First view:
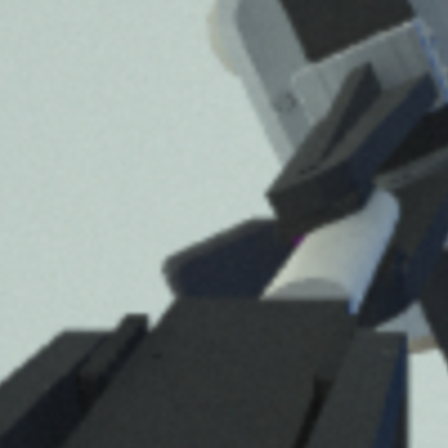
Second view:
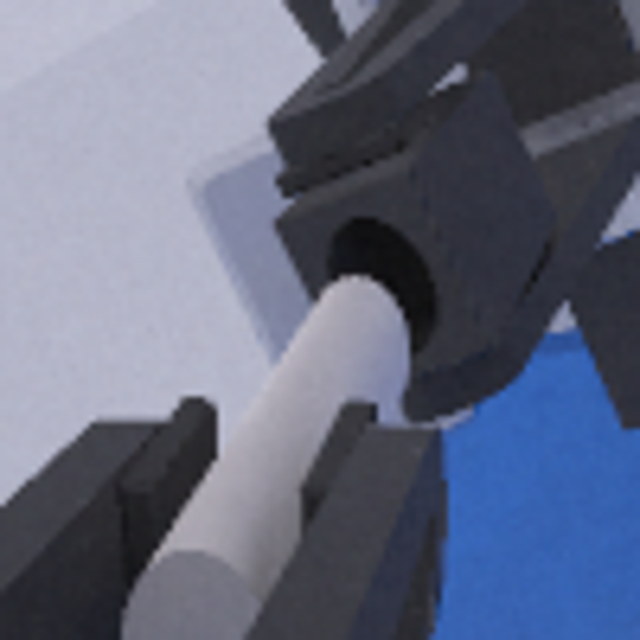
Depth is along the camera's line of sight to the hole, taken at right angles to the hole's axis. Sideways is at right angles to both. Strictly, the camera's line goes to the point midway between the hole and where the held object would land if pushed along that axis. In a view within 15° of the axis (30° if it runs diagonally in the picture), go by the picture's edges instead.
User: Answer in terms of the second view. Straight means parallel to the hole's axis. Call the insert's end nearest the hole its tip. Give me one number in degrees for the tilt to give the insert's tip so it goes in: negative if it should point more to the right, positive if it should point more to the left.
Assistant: -3°
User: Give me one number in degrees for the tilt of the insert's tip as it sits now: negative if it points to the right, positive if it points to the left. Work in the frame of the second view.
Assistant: +3°
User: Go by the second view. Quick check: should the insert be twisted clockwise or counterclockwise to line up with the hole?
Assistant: counterclockwise
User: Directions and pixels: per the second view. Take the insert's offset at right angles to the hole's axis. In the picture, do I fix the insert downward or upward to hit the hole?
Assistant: Fix it upward in the picture.
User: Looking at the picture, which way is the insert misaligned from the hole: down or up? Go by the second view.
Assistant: Down
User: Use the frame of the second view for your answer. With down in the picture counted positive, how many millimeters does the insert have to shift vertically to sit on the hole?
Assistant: -1.7 mm
